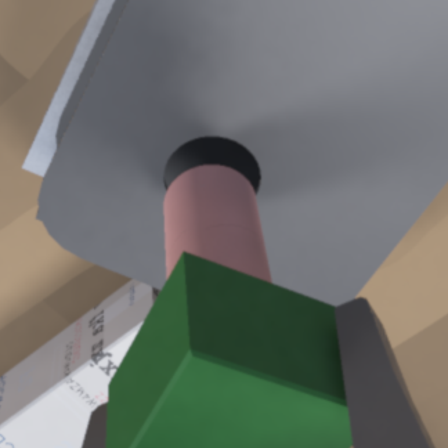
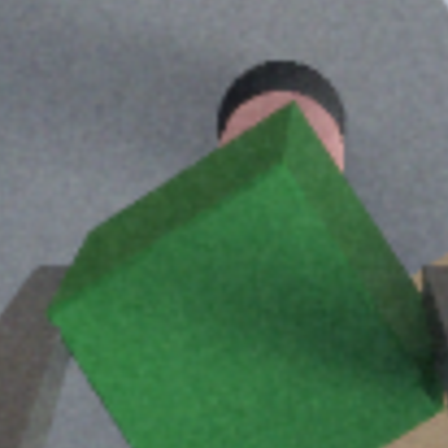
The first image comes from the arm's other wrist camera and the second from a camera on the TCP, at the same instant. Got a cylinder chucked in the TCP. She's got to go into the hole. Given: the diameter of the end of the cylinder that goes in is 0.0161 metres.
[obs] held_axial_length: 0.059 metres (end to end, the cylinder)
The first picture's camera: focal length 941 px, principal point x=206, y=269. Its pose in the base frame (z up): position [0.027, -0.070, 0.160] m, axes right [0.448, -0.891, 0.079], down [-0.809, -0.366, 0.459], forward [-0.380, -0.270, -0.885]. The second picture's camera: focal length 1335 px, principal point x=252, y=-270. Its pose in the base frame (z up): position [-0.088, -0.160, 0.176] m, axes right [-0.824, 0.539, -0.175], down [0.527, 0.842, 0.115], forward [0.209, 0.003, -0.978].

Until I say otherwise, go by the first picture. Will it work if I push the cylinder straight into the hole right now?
Not yet. Swing the cylinder's rear end 4.2° left and 2.3° away from the camera, pivoting on its leading end. Shift the cylinder 0.07 cm away from the camera. Then guide it straight in.
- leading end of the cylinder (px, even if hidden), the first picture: x=209, y=201
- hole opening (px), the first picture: x=212, y=178
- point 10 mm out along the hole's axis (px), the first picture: x=211, y=209
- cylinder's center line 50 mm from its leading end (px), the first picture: x=232, y=401
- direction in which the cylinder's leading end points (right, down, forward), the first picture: [-0.06, -0.59, 0.81]
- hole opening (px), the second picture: x=281, y=124
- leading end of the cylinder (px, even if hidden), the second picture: x=282, y=150
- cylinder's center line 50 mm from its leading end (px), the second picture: x=250, y=316
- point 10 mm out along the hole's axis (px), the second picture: x=283, y=147
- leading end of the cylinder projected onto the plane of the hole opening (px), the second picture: x=281, y=130
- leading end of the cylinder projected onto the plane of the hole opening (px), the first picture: x=210, y=175
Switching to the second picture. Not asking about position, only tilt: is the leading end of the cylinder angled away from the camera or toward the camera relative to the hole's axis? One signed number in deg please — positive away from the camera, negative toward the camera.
0.5
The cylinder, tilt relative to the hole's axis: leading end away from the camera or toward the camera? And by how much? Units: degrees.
away, 0.5°
